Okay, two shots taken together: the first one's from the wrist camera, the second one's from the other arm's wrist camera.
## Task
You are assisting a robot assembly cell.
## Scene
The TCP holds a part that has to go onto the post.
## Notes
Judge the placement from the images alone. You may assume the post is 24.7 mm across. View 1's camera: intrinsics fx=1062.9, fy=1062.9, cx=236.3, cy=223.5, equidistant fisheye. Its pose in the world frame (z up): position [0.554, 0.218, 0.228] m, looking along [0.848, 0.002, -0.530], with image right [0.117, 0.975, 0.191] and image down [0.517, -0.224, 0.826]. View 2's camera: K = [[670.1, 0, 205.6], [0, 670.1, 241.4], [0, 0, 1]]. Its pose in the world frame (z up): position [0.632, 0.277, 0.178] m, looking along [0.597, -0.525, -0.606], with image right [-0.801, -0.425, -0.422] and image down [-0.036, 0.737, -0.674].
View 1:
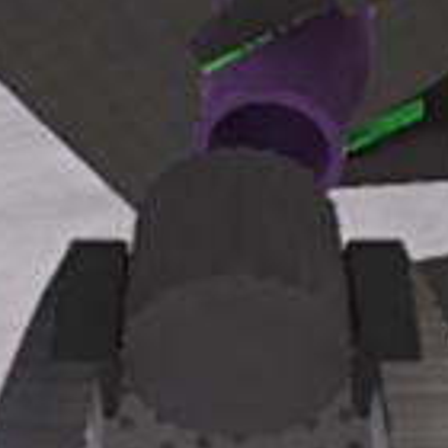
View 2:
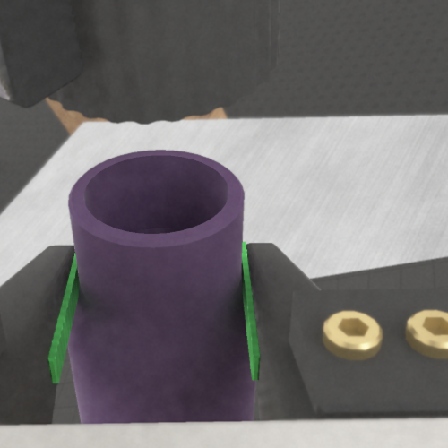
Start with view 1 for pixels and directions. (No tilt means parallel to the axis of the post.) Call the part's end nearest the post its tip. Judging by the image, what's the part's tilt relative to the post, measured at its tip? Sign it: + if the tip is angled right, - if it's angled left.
-7°
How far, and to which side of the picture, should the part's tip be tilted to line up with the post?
7° to the right
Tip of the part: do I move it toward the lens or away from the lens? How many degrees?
Toward the lens, 3°
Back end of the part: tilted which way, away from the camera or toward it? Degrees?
Toward the camera, 3°
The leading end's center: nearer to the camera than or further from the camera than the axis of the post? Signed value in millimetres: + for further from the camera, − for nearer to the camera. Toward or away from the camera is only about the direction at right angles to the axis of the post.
1.4
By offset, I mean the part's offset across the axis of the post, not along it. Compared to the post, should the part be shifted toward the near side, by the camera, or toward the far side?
Toward the near side, 1.4 mm.
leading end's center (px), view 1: [236, 231]
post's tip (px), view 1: [268, 154]
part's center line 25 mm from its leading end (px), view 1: [236, 350]
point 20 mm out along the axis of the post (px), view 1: [253, 233]
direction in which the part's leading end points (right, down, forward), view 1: [0.00, -0.62, 0.78]
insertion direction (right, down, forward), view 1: [0.13, -0.64, 0.76]
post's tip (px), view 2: [156, 191]
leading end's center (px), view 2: [157, 55]
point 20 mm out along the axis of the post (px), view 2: [149, 53]
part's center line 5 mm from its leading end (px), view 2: [153, 17]
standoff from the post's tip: 18.6 mm
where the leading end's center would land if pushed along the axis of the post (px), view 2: [163, 180]
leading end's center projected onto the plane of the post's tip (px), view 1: [252, 157]
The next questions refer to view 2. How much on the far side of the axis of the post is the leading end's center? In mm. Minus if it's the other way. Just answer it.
2.7
